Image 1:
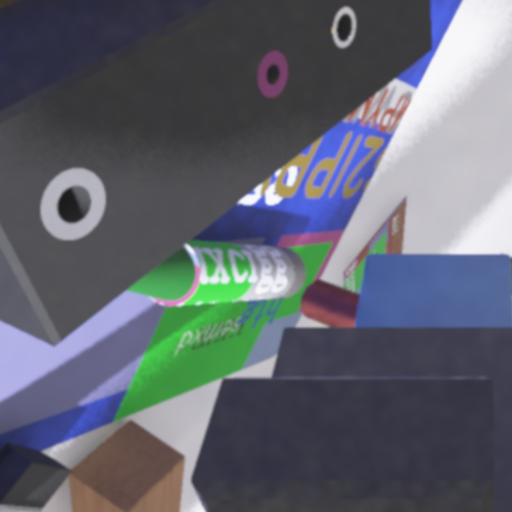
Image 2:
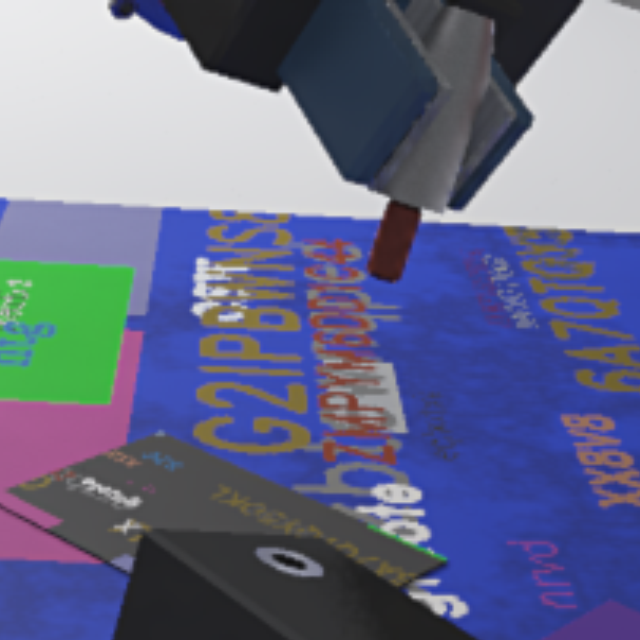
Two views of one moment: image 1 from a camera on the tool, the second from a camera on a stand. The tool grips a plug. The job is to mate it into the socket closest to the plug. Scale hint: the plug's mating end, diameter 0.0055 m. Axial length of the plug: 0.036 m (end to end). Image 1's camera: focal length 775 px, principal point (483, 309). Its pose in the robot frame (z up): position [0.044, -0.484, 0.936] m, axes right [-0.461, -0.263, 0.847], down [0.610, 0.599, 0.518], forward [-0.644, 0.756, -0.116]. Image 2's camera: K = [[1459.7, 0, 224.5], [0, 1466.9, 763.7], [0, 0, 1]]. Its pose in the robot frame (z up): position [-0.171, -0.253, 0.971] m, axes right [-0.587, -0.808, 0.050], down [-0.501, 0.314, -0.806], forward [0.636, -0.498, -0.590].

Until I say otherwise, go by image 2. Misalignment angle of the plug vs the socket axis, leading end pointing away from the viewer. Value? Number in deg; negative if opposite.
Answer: 0
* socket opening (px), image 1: (74, 204)
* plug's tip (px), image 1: (309, 296)
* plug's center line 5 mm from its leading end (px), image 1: (340, 308)
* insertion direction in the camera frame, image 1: [-0.89, -0.32, 0.33]
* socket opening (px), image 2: (289, 562)
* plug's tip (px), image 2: (381, 279)
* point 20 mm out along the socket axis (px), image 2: (329, 441)
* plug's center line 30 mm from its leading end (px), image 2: (453, 60)
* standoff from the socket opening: 45 mm
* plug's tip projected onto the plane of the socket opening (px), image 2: (289, 561)
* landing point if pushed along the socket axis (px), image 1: (73, 204)
